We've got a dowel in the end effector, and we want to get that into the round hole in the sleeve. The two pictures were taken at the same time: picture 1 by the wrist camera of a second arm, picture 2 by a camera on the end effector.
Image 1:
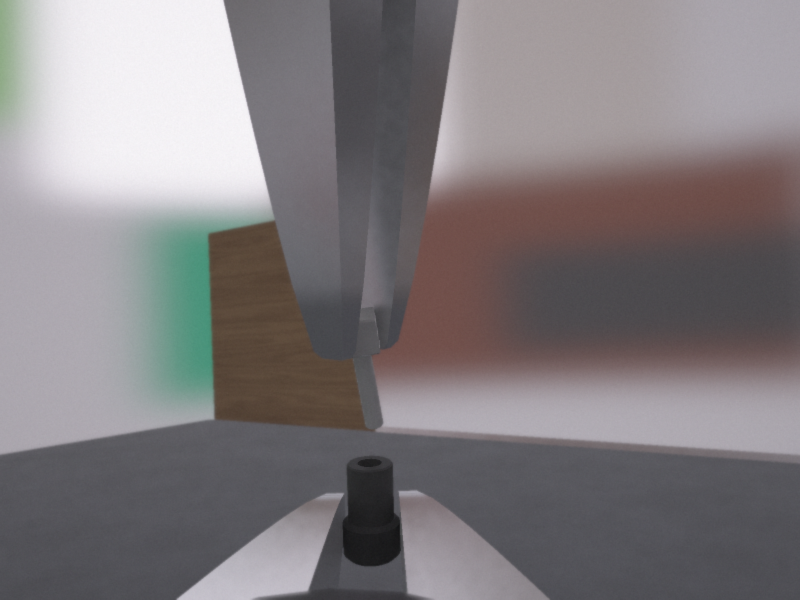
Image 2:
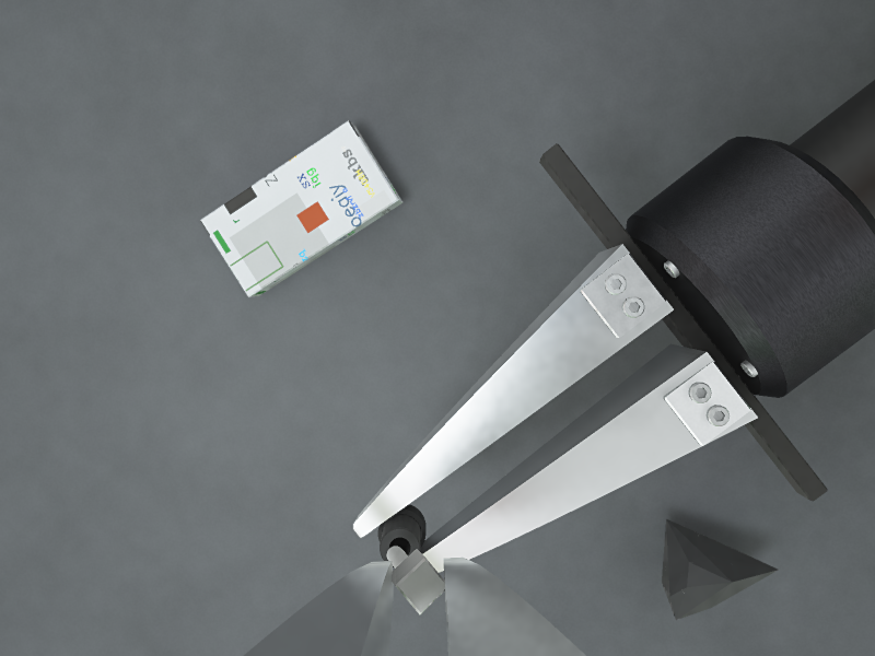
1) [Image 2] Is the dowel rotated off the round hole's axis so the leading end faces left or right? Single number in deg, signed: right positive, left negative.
-15
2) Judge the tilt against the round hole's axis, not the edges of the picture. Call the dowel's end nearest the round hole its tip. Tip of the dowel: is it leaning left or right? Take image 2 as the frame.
Left.
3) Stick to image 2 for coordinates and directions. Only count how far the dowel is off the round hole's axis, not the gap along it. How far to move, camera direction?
1.1 mm away from the camera.
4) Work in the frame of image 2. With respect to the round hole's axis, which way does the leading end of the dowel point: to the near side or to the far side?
Far side
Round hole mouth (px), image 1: [369, 462]
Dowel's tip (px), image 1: [374, 425]
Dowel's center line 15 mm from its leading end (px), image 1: [365, 372]
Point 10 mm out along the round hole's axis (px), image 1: [368, 424]
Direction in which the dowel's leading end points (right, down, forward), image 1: [0.15, 0.93, 0.33]
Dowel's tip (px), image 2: [394, 554]
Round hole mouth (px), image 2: [399, 548]
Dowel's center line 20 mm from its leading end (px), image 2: [412, 574]
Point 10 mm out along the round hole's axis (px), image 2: [398, 559]
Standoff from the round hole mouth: 9.7 mm
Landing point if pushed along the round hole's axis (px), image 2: [396, 543]
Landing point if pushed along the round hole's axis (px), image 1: [375, 462]
